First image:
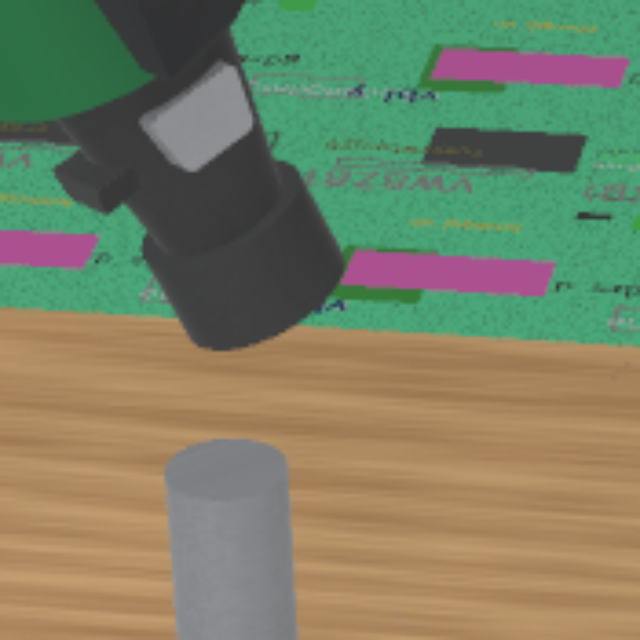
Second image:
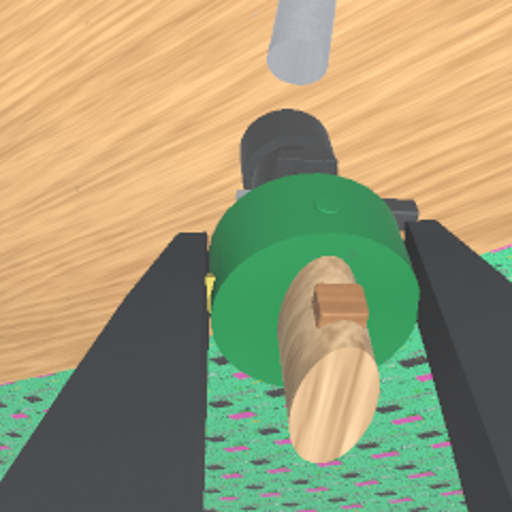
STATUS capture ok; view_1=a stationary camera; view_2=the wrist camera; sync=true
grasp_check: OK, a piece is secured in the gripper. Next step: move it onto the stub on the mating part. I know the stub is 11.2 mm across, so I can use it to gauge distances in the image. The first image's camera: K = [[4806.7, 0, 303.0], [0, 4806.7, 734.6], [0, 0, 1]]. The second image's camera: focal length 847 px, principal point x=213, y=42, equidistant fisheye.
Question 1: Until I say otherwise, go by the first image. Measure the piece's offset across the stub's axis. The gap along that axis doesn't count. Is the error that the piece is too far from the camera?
Yes

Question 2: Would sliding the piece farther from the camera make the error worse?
Yes

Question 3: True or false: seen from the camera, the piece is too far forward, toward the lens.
False

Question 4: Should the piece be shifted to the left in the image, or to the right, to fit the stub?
It should be shifted to the left.

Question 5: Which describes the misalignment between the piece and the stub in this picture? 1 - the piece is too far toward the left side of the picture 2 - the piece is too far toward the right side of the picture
2

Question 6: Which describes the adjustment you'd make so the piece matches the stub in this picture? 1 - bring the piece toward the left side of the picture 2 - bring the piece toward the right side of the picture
1

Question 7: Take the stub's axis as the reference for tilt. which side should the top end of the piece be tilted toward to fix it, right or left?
right
